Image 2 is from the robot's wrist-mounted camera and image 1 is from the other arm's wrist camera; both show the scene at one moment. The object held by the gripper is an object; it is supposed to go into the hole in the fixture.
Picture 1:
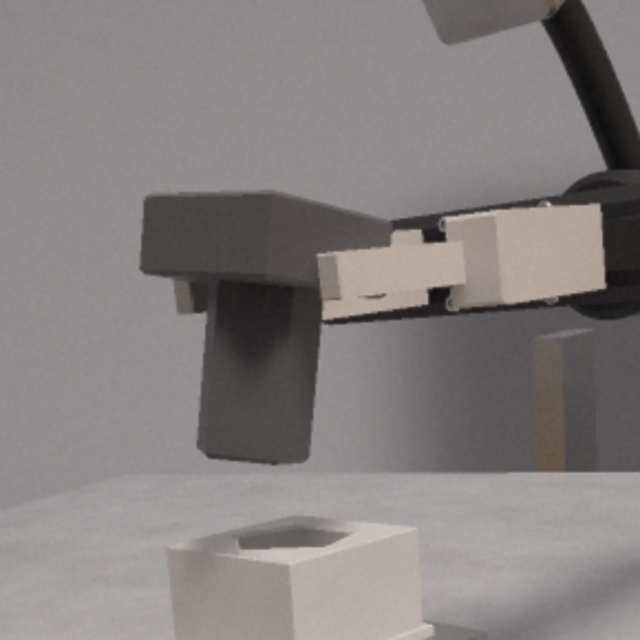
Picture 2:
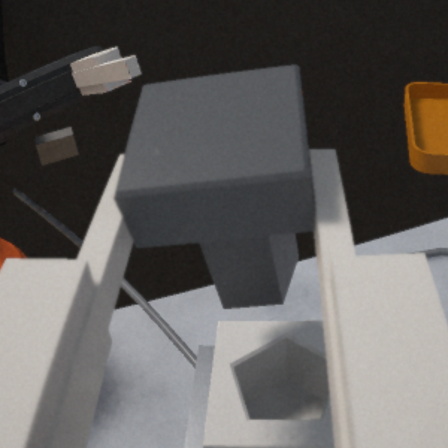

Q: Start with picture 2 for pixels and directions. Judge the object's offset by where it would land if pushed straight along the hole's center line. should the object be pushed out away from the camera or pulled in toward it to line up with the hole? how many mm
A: pulled in toward the camera, 21 mm

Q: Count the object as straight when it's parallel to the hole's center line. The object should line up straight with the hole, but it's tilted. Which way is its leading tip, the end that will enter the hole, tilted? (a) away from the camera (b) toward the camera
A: a

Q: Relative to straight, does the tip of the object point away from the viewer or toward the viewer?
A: away

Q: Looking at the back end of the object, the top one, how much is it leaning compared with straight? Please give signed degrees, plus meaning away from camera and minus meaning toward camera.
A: -8°

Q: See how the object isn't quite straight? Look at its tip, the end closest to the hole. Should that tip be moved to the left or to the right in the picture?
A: Left

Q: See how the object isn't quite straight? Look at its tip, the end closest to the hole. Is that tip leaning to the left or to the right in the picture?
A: Right

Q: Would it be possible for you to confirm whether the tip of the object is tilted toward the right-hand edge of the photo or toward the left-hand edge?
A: It is tilted toward the right-hand edge.

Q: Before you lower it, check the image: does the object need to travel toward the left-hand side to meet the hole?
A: No

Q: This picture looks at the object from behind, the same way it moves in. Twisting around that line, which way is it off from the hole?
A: Counterclockwise.
